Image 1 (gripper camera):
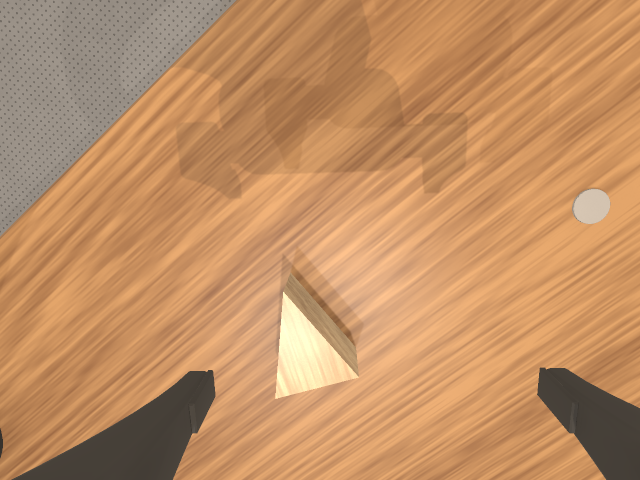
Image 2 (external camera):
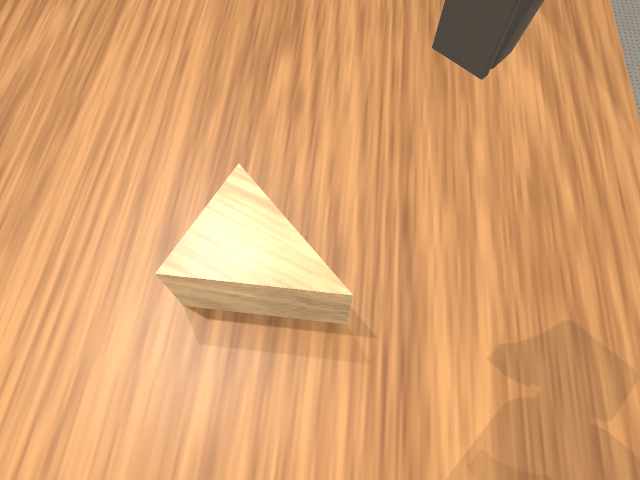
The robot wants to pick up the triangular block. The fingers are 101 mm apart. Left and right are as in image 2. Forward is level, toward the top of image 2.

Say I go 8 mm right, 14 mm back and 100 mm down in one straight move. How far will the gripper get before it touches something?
All the way
